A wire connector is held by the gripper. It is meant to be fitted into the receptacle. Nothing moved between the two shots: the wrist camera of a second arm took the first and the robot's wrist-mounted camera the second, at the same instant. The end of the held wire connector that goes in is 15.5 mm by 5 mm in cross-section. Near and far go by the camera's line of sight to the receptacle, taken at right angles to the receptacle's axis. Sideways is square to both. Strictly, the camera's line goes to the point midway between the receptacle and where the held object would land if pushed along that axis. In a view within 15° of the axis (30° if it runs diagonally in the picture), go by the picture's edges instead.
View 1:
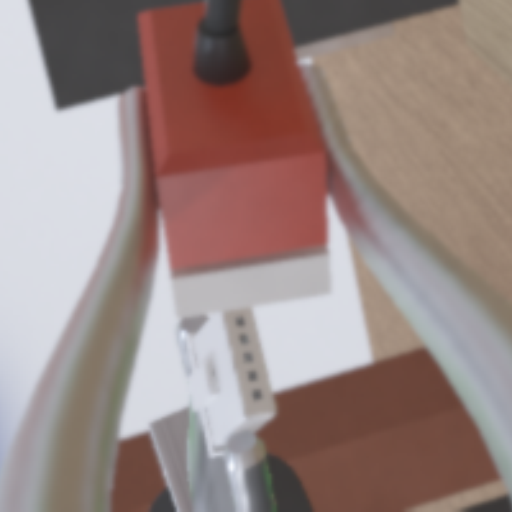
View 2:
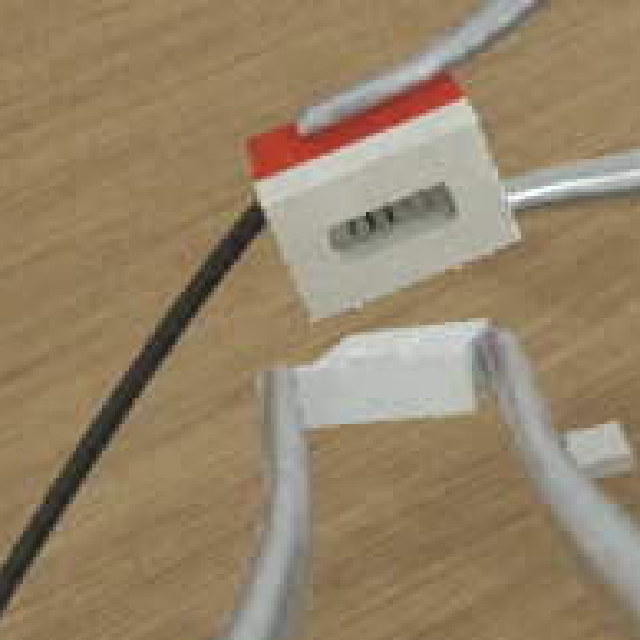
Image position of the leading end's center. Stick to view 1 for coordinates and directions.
(248, 357)

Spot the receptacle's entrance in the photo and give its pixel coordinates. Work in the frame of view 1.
(237, 214)

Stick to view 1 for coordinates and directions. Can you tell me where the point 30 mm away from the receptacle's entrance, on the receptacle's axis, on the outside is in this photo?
(252, 369)

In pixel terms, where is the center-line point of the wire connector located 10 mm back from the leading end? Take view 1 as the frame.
(224, 381)

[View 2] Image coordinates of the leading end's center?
(421, 350)

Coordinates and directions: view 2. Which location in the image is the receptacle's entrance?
(393, 223)

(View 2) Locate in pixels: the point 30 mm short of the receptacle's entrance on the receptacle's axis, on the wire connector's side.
(441, 342)

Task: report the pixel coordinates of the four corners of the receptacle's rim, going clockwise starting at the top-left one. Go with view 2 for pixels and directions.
(326, 229), (446, 180), (460, 218), (341, 266)

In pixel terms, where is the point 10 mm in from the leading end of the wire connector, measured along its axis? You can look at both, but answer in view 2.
(395, 376)

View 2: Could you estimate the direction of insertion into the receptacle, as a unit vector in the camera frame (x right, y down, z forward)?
[-0.14, -0.29, 0.95]

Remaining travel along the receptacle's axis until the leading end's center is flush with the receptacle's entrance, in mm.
30 mm

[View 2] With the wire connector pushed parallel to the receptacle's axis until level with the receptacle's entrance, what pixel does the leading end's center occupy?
(375, 228)

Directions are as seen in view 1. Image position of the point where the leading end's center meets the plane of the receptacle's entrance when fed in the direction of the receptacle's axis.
(232, 201)

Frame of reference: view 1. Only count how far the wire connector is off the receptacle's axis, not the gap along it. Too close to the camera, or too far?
Too far.

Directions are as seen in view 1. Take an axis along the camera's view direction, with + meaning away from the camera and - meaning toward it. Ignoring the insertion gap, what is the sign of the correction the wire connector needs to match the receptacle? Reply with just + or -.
-

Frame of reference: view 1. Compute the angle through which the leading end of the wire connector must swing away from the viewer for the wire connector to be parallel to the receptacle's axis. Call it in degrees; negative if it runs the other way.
+19

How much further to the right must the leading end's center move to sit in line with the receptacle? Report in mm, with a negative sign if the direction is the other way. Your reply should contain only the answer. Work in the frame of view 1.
0

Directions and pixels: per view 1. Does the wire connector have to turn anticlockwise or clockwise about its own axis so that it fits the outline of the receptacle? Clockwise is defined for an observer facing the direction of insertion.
anticlockwise

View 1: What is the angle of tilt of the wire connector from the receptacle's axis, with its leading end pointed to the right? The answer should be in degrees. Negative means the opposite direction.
+22
